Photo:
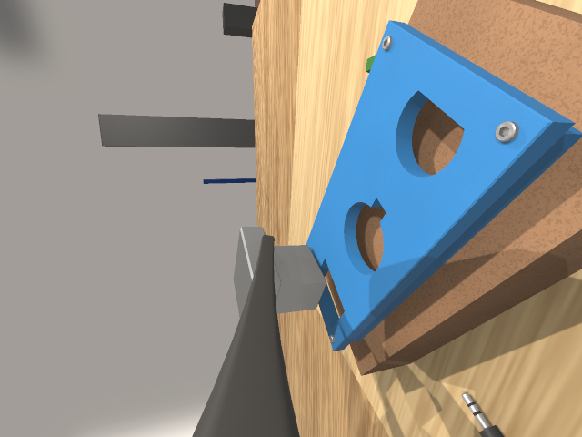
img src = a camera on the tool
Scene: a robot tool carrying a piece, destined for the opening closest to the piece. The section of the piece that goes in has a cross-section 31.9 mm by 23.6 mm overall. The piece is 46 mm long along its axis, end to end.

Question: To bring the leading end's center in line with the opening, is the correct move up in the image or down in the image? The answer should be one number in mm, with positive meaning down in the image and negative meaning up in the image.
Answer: 11
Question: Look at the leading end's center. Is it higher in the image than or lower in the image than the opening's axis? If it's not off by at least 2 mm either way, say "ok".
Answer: higher
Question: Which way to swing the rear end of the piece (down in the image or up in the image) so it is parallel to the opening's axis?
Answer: down
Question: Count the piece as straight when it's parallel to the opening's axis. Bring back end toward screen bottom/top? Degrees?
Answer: Toward screen bottom, 2°
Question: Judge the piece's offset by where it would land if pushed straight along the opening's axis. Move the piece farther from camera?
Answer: No
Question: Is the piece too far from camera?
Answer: Yes
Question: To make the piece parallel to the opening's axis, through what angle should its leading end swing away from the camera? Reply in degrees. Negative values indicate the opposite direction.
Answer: -5
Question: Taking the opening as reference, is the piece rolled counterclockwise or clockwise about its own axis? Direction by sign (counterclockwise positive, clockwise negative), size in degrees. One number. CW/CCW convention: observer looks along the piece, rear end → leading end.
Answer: 13
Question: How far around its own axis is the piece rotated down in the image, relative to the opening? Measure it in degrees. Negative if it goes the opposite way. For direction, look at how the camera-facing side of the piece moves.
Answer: -13
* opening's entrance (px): (328, 293)
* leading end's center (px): (313, 275)
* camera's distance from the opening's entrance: 16.7 cm
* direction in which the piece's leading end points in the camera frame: [0.94, 0.01, 0.33]
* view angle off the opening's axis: 67 deg
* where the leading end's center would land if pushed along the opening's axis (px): (317, 275)
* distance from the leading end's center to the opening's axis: 16 mm
